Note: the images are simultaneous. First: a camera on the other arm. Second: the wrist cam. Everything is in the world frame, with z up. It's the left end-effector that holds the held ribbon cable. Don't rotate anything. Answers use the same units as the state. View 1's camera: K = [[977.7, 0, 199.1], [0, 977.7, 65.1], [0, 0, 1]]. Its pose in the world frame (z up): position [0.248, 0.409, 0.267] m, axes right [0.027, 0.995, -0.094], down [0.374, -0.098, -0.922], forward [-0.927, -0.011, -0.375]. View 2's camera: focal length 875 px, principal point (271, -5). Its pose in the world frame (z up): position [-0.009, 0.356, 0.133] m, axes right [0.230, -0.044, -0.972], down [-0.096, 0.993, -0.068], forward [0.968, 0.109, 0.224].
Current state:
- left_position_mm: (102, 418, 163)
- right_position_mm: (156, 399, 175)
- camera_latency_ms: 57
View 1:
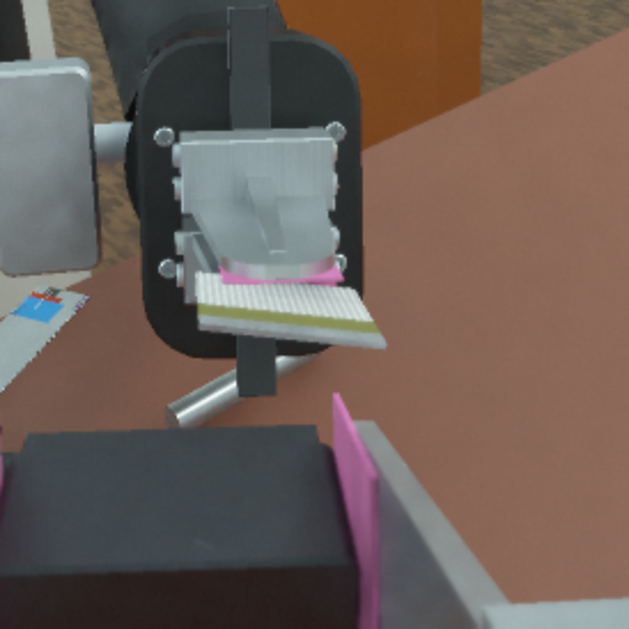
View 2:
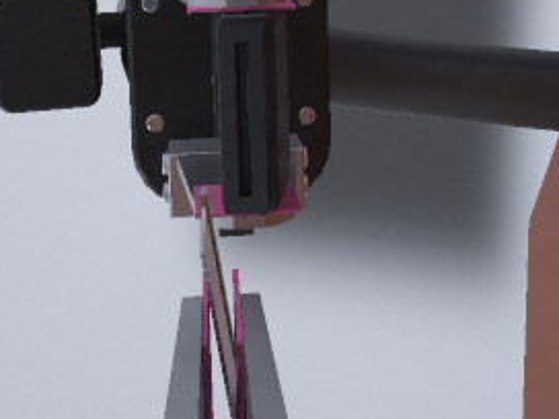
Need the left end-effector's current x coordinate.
102
